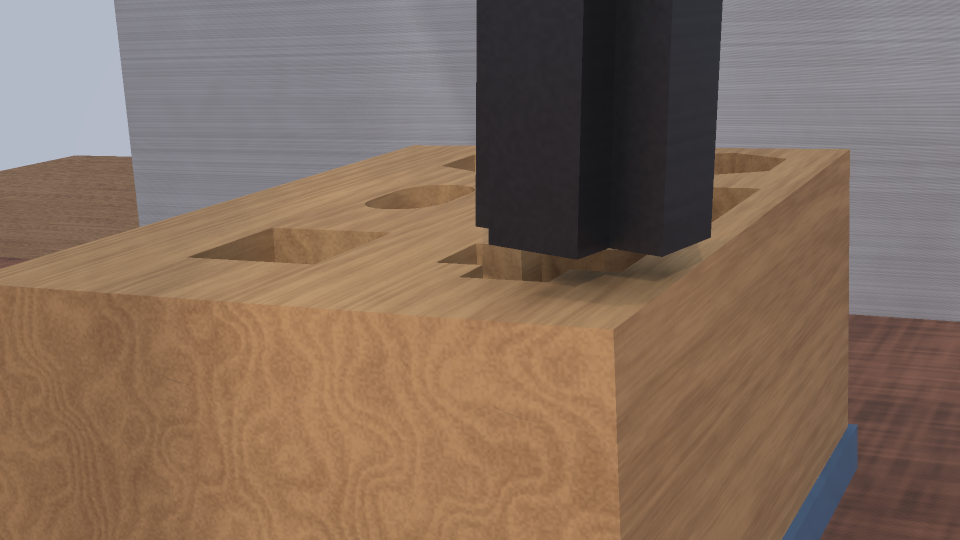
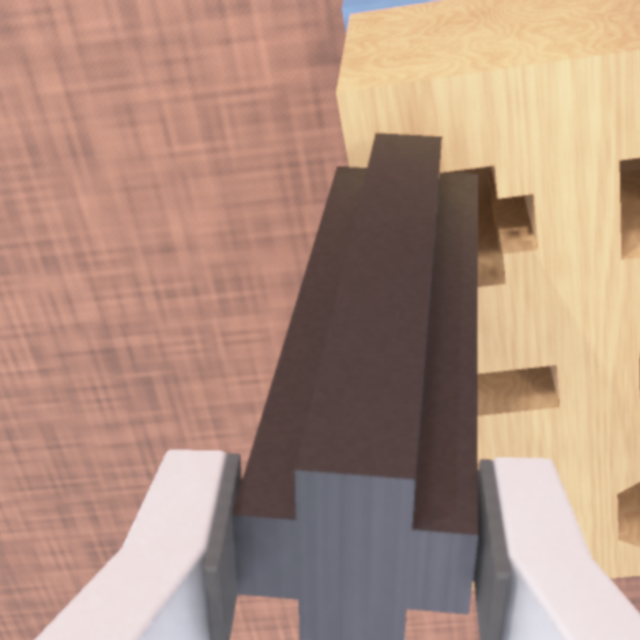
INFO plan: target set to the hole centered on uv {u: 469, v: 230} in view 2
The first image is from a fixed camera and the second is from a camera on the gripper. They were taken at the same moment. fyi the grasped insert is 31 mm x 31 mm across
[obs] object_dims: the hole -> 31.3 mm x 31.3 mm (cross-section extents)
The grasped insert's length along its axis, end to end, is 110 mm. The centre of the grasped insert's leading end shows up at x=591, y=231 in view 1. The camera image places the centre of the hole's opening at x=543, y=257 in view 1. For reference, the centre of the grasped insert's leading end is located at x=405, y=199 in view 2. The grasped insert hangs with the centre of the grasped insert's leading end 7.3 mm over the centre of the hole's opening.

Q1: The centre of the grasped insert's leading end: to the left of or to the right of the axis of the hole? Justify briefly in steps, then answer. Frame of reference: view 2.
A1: Tip at x=405, y=199, hole at x=469, y=230
Gap along the axis ≈ 7.3 mm
Pushed straight in, it lands at x=405, y=186
Its miss has a component of 60.5 px to the left
Scale that way ≈ 4.3 px/mm
Offset = 60.5 / 4.3 = 14.1 mm
So: left
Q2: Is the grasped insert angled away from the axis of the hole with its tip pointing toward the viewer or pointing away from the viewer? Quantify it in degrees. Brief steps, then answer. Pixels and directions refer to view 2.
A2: If it were straight, the grasped insert would be seen about 24° from end-on
It's seen about 25° from end-on
Its rear end leans 25 - 24 = 1° away from the viewer, so its tip points toward the viewer
So: 1° toward
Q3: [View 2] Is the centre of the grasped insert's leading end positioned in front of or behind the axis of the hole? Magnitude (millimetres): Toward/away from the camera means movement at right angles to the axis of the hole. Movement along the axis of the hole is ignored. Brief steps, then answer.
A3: View 2: tip at x=405, y=199, hole at x=469, y=230
View 1: tip at x=591, y=231, hole at x=543, y=257
Let g be the gap along the axis, d the offset away from view 2's camera, and s the offset to the right in view 2
s ≈ -14.1 mm
In view 2 it looks -8.8 mm out along the axis: 0.45 g + 0.89 d + 0.06 s = -8.8
In view 1 it looks 3.3 mm out along the axis: 0.98 g + 0.19 d + 0.1 s = 3.3
Solving: g = 7.2 mm, d = -12.6 mm
So: 12.6 mm in front
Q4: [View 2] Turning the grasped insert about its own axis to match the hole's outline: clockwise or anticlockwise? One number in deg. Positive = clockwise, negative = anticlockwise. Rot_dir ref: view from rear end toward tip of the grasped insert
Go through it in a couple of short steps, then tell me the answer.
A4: Across its tip, its midline runs from x=336, y=195 to x=475, y=204
Matched to the hole, that would run from x=337, y=206 to x=474, y=192
So it's rolled about 10° clockwise
So: -10
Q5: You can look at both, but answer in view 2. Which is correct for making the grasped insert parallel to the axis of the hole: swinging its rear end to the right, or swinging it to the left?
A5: right
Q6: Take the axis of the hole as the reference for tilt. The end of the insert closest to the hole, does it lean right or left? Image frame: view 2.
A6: It leans right.
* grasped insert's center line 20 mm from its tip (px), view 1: x=595, y=94
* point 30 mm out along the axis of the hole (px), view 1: x=535, y=67
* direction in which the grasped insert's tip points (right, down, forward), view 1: [-0.01, 0.97, 0.25]
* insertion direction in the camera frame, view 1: [0.05, 0.97, 0.22]
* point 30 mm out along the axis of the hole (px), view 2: x=477, y=294
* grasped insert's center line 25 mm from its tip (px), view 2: x=398, y=252
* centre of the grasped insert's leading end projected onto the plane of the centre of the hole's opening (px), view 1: x=593, y=280
